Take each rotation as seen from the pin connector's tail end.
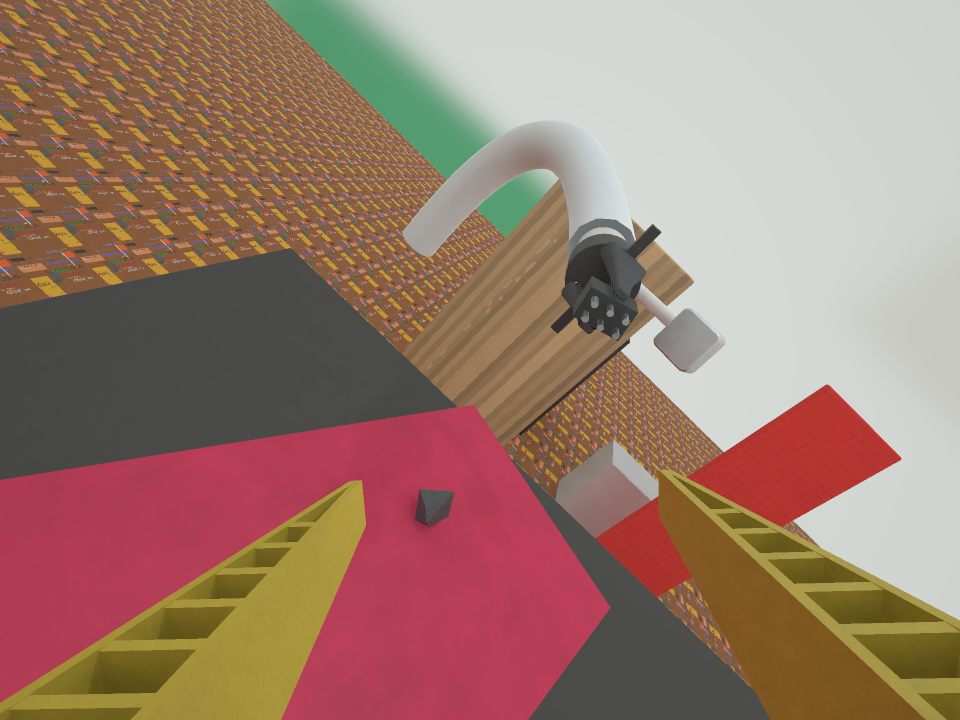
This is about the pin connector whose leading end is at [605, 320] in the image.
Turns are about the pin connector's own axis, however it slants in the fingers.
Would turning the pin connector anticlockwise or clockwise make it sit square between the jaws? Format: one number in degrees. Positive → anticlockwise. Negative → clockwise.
12
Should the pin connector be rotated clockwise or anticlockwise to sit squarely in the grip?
Anticlockwise
